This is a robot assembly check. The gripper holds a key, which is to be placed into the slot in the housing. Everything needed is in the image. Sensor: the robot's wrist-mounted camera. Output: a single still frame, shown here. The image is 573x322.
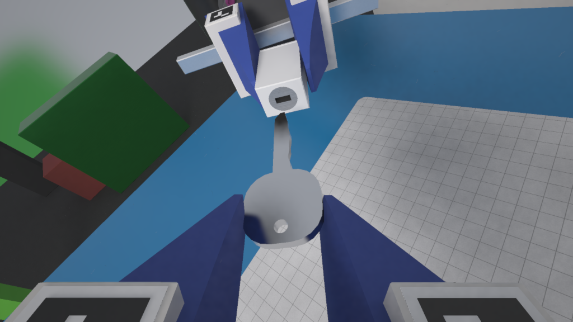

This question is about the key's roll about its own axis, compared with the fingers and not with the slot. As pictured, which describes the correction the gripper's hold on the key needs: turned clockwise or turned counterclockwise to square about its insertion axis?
It needs to be turned clockwise.
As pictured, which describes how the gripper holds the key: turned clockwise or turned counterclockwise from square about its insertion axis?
It's held turned counterclockwise from square.
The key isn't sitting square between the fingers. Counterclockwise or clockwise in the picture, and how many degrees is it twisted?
Counterclockwise, 17°
